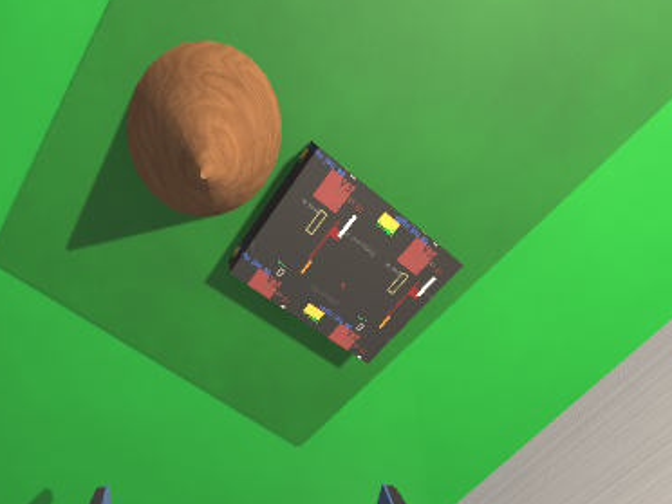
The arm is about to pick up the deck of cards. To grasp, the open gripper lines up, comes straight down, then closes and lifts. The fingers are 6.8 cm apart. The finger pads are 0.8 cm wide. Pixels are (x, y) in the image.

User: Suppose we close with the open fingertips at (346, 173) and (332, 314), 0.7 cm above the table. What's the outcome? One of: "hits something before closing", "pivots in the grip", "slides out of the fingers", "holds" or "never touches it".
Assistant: hits something before closing
